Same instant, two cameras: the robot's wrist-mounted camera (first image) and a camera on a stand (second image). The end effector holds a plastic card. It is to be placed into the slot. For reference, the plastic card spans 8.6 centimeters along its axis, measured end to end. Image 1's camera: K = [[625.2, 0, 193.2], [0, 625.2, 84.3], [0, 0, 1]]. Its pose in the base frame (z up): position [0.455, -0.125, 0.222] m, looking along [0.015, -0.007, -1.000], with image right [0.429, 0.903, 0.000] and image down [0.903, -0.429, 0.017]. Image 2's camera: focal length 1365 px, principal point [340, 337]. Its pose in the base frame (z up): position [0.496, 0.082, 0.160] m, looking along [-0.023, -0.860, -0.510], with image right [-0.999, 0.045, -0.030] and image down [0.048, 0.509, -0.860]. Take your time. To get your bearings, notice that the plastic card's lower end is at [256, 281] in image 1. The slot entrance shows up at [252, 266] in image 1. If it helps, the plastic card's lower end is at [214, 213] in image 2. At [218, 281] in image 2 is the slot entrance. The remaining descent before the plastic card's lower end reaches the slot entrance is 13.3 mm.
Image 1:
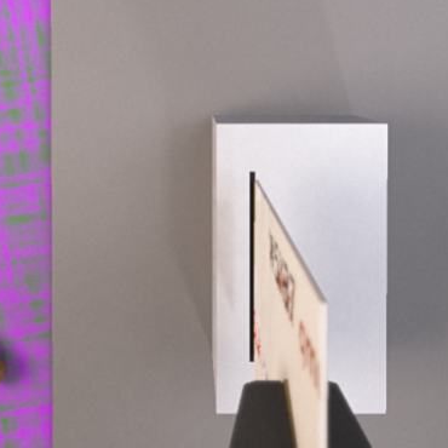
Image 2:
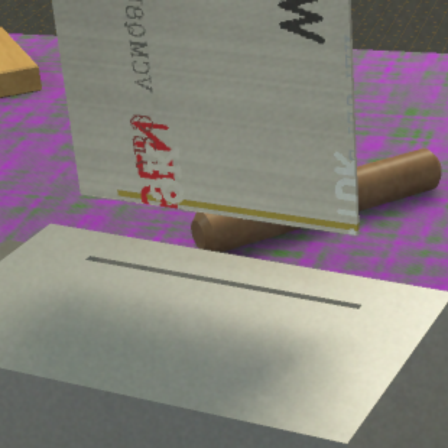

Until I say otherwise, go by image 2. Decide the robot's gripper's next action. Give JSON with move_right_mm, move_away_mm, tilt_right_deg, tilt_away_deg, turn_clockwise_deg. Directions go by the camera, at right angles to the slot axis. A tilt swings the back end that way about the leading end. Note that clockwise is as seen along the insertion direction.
{"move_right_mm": -0.3, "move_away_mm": -0.1, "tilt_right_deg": 1, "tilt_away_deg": 0, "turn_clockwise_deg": 0}
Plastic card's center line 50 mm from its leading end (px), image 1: [282, 374]
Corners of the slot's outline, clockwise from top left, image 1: [249, 173], [255, 173], [255, 359], [249, 359]
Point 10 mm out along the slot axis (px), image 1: [255, 278]
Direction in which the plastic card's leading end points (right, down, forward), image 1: [0.00, -0.03, 1.00]
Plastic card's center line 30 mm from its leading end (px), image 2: [198, 46]
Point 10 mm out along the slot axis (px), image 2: [214, 231]
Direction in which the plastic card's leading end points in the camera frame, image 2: [0.04, 0.86, 0.51]
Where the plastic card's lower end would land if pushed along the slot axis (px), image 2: [220, 280]
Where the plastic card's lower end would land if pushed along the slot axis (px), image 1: [251, 266]

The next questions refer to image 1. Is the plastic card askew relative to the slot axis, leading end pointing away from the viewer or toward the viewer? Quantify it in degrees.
Toward, 1 deg
